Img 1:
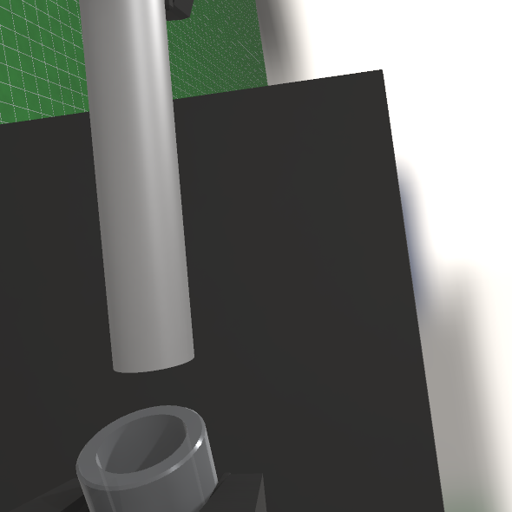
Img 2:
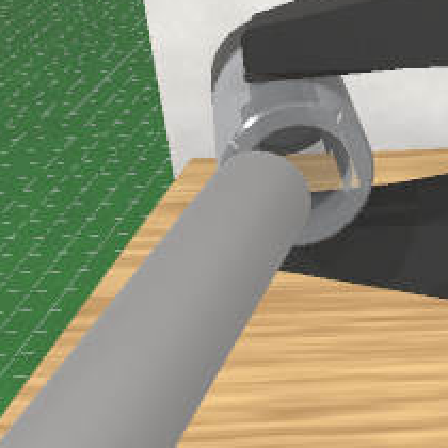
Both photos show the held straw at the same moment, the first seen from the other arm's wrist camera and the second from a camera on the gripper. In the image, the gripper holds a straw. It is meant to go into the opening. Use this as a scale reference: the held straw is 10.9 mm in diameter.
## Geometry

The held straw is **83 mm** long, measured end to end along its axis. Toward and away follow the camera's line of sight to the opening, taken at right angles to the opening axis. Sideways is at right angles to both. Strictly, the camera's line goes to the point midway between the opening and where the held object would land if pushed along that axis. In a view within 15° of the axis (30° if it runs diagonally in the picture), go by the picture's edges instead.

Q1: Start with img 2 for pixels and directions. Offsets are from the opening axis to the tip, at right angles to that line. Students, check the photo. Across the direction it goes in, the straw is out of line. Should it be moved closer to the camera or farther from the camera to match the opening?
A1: Farther
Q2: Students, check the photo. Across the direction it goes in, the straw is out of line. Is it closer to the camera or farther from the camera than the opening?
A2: Closer
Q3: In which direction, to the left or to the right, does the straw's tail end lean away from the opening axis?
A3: left
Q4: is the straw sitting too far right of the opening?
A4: no
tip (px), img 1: (155, 362)
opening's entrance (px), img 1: (142, 441)
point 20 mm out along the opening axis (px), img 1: (109, 325)
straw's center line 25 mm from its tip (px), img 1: (140, 194)
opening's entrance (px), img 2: (297, 176)
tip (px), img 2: (260, 198)
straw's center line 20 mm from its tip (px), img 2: (198, 288)
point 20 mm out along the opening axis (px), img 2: (313, 243)
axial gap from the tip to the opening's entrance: 11 mm
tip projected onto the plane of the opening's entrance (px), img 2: (254, 164)
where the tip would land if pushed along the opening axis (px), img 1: (170, 420)
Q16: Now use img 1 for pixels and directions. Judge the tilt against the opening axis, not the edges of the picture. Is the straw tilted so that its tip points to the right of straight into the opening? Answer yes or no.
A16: no
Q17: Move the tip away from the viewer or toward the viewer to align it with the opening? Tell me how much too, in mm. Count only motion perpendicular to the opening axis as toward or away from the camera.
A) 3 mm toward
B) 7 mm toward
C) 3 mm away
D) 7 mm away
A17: A
